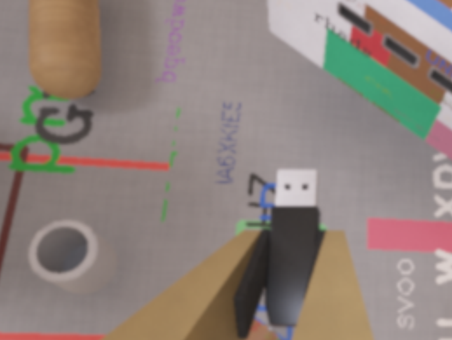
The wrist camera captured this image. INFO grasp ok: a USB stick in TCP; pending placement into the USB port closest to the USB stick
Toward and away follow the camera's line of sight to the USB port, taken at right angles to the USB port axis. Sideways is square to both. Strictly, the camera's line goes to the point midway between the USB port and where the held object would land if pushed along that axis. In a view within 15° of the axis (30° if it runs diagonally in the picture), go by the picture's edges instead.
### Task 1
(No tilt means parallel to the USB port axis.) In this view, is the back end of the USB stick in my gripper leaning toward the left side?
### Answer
No
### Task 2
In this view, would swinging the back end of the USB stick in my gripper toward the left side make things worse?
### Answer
No
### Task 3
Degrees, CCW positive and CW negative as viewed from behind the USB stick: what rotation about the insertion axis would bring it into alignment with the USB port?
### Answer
-8°
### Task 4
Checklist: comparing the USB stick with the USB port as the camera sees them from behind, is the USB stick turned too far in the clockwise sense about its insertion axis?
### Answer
No
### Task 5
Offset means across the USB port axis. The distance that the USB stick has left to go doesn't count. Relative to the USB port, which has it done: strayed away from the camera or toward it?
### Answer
away
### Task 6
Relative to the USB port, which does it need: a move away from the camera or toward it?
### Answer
toward
